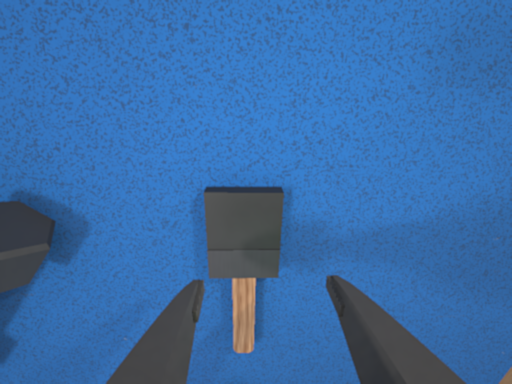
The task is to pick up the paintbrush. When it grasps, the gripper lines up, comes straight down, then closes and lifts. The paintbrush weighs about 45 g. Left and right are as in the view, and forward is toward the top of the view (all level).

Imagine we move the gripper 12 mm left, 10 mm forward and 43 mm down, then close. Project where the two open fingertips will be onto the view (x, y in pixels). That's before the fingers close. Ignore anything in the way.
(195, 231) and (292, 229)

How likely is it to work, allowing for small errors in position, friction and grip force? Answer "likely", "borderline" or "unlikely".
likely
